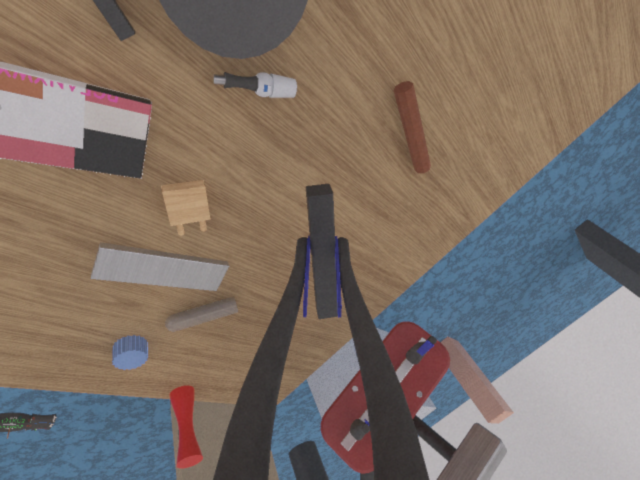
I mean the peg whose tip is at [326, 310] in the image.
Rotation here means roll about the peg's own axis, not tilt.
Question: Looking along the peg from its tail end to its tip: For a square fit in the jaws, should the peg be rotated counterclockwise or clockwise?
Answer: clockwise
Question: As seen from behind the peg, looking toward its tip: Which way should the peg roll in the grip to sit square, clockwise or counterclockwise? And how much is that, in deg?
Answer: clockwise, 9.1°
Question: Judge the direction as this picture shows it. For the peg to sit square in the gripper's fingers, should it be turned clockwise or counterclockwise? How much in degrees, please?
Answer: clockwise, 9.1°
